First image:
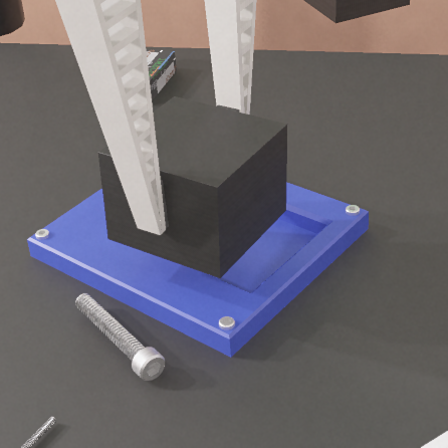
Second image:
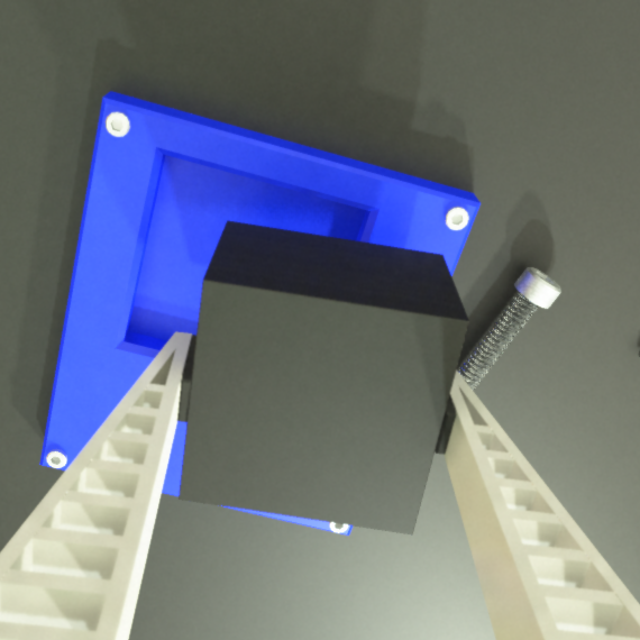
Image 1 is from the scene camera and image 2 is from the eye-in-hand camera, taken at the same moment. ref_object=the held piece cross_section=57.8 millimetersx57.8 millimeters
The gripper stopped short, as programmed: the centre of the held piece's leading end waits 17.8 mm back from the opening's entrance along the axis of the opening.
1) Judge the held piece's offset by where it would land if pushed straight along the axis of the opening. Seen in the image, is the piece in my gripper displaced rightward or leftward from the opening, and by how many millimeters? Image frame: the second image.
Rightward, 22.6 mm
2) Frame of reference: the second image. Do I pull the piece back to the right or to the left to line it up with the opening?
left
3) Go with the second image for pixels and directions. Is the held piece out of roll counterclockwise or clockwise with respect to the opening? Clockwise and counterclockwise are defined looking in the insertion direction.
Counterclockwise
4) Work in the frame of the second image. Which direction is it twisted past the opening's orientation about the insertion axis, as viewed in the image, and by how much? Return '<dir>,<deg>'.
counterclockwise,7
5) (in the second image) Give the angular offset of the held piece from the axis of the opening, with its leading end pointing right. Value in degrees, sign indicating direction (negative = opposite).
2
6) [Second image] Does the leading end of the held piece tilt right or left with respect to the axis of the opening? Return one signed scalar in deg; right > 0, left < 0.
2
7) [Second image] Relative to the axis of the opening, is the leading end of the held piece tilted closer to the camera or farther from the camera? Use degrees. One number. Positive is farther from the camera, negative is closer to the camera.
1
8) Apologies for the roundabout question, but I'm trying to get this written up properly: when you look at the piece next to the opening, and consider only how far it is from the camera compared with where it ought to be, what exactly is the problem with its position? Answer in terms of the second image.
It's too far from the camera
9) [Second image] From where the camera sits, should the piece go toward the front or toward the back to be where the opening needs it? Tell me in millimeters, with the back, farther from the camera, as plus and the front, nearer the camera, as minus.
-7.5 mm
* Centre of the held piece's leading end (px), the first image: x=198, y=225
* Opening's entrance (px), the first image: x=237, y=232
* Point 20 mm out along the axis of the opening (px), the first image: x=234, y=197
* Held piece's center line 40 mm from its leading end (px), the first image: x=194, y=147
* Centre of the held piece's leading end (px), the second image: x=317, y=335
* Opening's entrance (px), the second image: x=241, y=281
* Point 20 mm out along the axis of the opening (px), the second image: x=236, y=309
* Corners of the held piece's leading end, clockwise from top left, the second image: x=227, y=220, x=442, y=254, x=398, y=437, x=204, y=408
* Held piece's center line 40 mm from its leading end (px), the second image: x=315, y=406
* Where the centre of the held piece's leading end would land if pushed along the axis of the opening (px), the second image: x=316, y=309
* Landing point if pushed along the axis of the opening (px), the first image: x=201, y=256
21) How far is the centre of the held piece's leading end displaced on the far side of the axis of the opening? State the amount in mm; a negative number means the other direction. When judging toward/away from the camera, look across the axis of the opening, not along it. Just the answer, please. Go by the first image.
-16.3
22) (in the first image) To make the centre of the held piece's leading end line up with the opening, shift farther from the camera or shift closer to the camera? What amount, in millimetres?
Farther, 16.3 mm
